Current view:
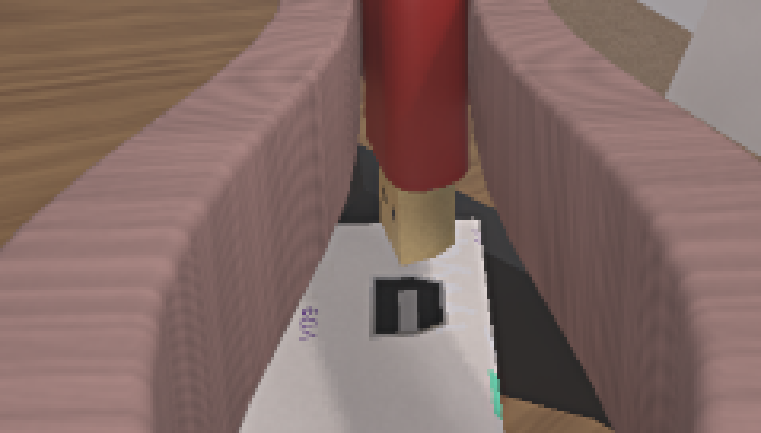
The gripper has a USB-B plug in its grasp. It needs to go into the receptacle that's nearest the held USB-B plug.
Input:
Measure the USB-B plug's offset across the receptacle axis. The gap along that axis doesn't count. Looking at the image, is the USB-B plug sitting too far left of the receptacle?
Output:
No

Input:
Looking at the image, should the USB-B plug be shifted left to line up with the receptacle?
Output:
Yes

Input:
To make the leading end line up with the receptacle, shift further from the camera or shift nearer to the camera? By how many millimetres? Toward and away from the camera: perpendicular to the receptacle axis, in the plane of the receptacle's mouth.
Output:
4.3 mm nearer

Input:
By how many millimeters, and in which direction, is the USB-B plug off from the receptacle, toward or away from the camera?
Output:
4.3 mm away from the camera

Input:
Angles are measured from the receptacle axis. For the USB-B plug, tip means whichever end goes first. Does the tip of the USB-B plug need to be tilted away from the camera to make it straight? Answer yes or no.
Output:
no

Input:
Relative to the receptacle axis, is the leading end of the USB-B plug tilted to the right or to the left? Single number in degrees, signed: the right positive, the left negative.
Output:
-1

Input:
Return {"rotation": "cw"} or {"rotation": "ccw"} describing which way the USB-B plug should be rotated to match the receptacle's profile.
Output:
{"rotation": "cw"}

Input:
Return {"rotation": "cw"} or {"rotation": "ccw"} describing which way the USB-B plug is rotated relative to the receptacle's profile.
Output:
{"rotation": "ccw"}

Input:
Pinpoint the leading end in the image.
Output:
[419, 237]

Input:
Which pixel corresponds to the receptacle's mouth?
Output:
[407, 304]

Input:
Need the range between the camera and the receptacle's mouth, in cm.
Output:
14.1 cm

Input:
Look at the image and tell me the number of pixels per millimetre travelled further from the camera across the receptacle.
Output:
6.4

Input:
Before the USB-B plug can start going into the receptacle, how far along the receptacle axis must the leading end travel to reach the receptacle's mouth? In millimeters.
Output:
5.7 mm

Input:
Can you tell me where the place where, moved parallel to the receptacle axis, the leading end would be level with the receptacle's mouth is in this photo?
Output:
[421, 277]
